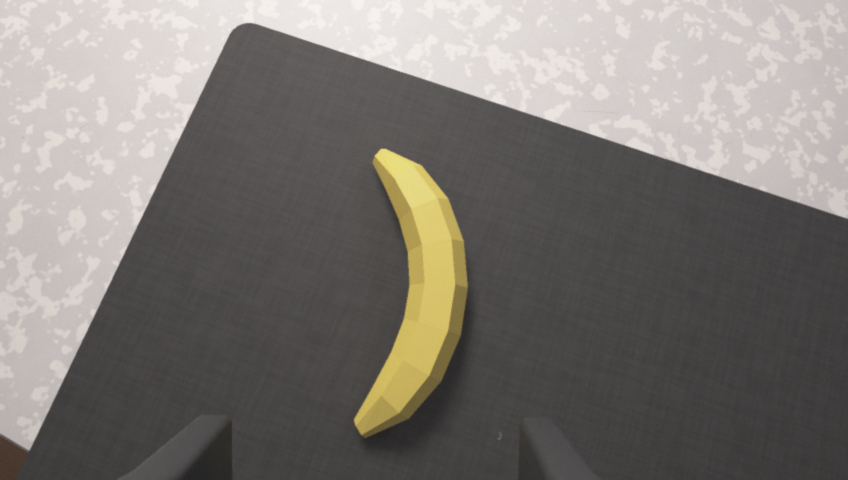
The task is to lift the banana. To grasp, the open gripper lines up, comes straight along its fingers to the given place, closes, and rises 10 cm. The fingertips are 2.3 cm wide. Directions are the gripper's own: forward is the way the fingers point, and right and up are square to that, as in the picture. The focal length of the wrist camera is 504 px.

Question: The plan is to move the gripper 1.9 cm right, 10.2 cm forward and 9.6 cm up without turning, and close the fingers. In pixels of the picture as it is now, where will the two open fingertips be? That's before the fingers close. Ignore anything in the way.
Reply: (356, 138) and (520, 141)

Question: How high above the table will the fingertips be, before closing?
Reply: 3.5 cm

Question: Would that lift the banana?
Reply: No.
